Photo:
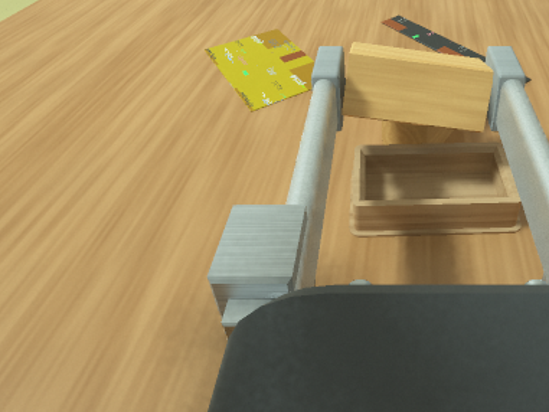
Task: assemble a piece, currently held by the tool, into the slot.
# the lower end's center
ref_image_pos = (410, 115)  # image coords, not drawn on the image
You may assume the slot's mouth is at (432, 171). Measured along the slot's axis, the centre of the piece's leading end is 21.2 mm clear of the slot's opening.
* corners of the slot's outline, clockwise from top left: (364, 151), (493, 148), (508, 193), (364, 197)
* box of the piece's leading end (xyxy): [343, 99, 480, 132]
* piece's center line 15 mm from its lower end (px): (415, 81)
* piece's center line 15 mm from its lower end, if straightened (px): (411, 85)
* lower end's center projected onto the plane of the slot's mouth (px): (409, 152)

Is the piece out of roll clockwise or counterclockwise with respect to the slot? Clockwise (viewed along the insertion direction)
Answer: clockwise

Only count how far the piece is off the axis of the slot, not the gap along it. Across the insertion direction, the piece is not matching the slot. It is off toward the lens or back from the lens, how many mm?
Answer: Back from the lens, 10.4 mm.

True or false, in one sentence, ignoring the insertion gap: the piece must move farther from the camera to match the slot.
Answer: False, it must not move farther from the camera.

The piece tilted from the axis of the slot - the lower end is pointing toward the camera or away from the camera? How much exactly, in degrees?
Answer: toward, 21 deg

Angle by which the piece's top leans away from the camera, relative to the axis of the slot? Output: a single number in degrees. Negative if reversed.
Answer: +21

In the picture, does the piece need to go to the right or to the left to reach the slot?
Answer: It needs to go to the right.

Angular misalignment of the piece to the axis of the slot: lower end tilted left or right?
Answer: left

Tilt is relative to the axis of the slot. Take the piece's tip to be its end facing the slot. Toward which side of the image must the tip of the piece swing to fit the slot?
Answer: Right

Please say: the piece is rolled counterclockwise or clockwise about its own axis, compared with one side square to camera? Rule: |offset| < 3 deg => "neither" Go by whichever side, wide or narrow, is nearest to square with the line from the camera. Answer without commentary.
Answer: counterclockwise
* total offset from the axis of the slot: 1.50 cm
